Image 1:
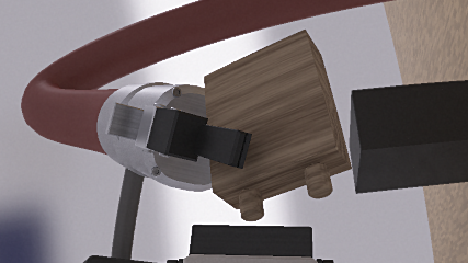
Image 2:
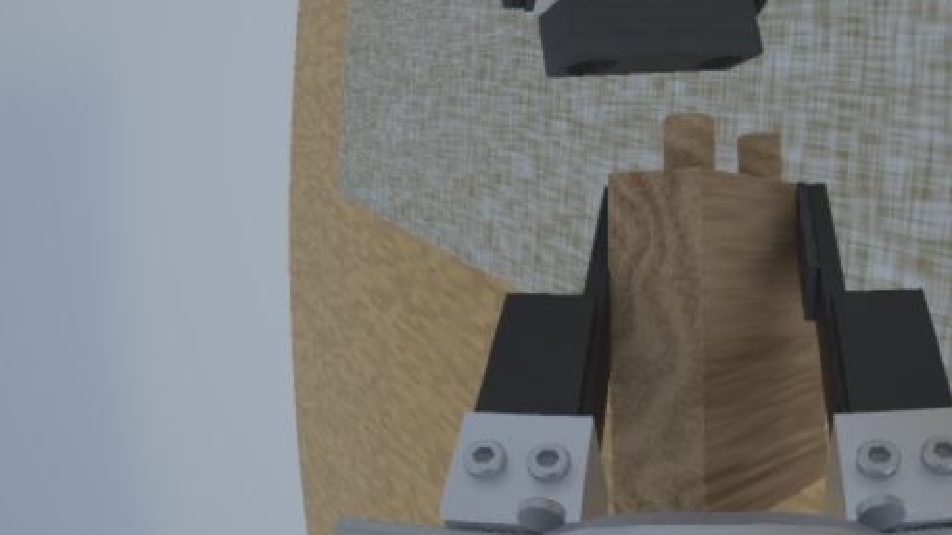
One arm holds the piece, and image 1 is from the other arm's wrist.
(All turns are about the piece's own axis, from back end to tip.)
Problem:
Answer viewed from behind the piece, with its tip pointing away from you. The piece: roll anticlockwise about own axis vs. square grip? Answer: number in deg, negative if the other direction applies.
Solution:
29
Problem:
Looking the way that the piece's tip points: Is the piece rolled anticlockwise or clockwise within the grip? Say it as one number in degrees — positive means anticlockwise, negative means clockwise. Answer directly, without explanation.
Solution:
29
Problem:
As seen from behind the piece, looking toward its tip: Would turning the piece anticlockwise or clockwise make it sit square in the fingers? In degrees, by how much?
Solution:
clockwise, 29 degrees
